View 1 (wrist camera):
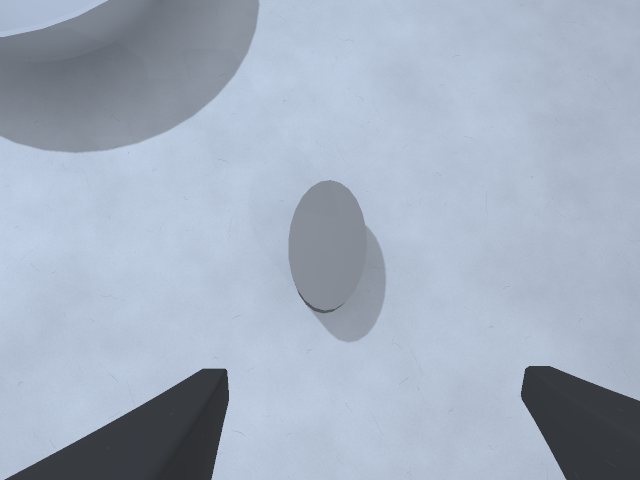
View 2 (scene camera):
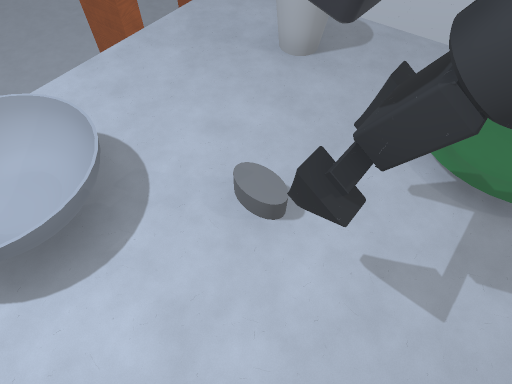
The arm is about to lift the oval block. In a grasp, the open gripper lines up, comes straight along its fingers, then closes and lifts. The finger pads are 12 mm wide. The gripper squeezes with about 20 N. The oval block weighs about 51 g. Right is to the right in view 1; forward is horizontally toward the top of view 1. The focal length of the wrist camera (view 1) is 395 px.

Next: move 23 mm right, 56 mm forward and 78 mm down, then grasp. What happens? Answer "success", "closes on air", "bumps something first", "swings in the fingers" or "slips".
bumps something first
